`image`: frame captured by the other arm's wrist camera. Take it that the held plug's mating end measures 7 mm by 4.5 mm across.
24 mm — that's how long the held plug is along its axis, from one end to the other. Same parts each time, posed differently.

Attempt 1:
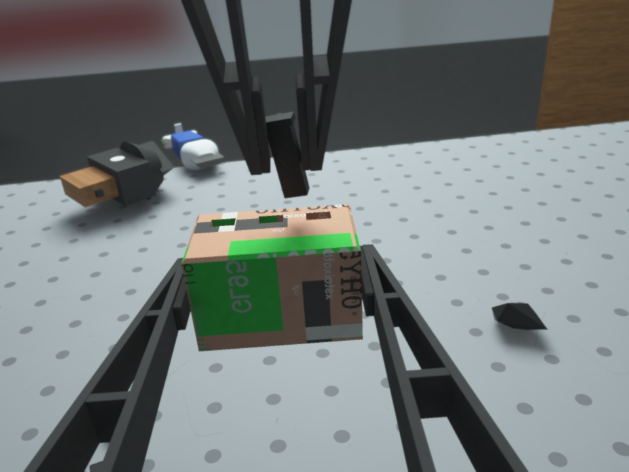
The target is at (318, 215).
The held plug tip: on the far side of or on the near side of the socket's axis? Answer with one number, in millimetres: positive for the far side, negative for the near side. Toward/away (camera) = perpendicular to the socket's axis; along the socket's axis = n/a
0

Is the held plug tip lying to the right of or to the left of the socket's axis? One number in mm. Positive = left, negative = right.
6

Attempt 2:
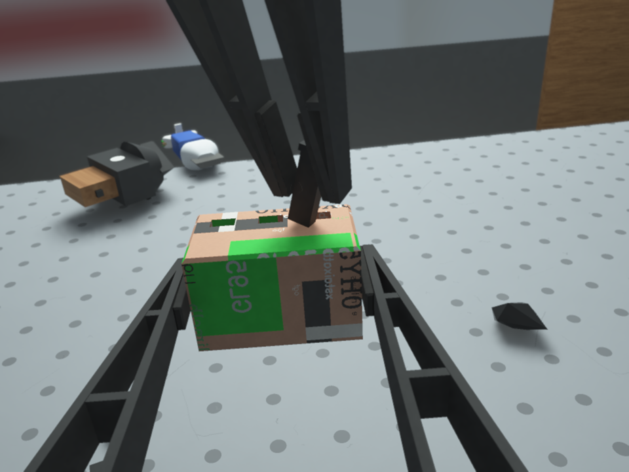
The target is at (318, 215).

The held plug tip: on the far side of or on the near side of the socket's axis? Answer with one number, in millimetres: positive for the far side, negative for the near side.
-5

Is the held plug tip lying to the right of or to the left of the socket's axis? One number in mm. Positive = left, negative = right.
5

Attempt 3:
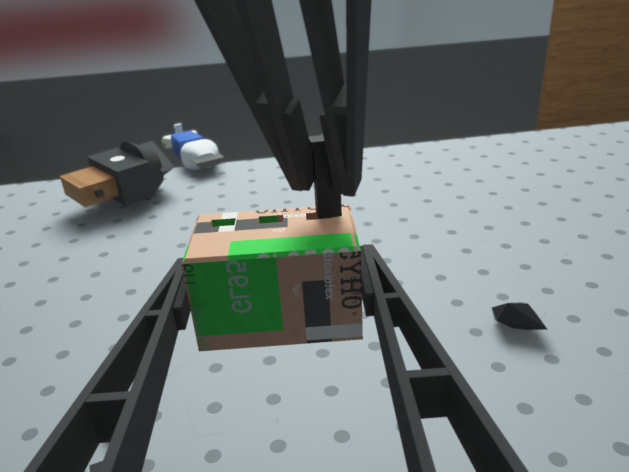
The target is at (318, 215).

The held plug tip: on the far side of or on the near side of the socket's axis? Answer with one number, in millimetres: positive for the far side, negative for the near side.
-2

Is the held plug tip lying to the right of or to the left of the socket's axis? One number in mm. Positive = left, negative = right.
-3

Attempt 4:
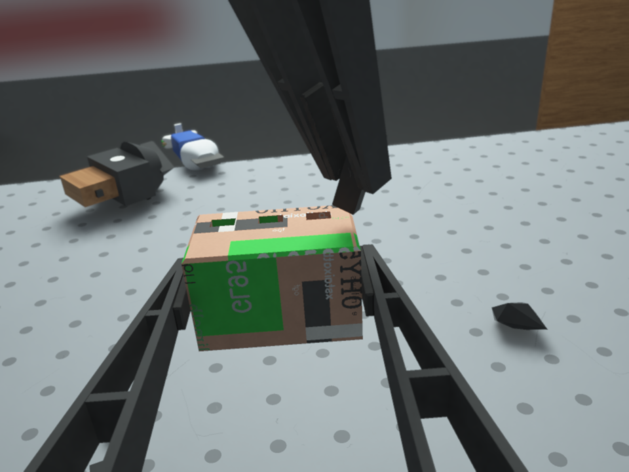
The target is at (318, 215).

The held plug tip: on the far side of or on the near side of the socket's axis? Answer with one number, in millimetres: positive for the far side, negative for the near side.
-7

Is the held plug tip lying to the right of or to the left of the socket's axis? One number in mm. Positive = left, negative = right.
-8

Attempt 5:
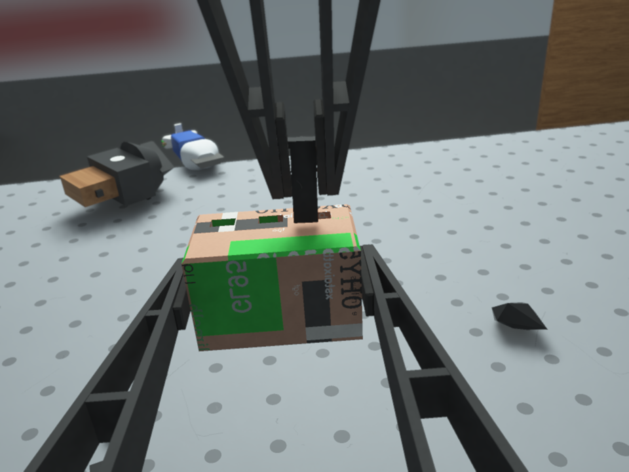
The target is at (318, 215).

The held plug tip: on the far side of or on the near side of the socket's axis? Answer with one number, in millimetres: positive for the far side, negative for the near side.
-7

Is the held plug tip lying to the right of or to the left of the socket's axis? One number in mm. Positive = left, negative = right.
4
